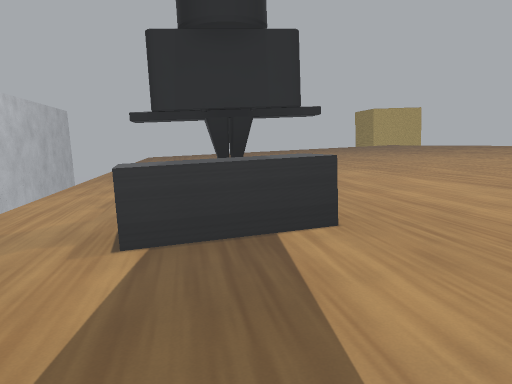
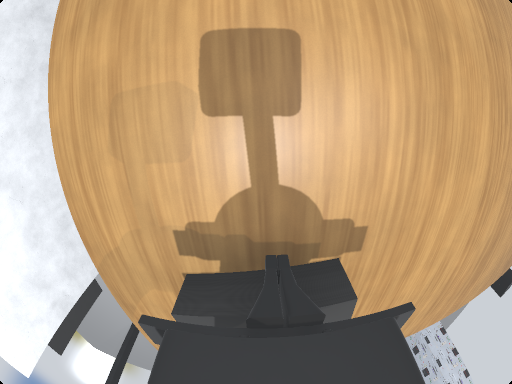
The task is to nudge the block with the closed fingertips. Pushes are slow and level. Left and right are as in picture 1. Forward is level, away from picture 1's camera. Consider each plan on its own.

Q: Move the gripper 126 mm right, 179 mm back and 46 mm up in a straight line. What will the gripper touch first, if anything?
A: The block

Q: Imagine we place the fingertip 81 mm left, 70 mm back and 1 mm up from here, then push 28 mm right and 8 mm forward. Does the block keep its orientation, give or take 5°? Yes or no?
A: Yes

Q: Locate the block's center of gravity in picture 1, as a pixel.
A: [226, 194]

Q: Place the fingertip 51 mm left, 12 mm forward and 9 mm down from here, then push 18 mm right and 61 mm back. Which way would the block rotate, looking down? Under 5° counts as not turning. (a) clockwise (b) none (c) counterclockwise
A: c

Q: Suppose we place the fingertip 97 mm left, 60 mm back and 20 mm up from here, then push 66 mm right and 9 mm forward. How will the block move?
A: It slides along with almost no turn.

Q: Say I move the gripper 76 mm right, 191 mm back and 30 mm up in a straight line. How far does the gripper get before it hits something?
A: About 9 mm

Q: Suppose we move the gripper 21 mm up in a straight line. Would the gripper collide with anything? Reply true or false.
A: false

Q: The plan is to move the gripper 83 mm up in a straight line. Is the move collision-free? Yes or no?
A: Yes

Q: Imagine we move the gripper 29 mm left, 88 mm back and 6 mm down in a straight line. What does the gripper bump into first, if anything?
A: The block

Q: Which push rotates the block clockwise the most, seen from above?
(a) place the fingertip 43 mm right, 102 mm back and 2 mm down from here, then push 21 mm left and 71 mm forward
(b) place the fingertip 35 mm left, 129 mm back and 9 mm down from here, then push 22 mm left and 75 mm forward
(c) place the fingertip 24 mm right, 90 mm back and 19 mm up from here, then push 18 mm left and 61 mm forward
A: (b)
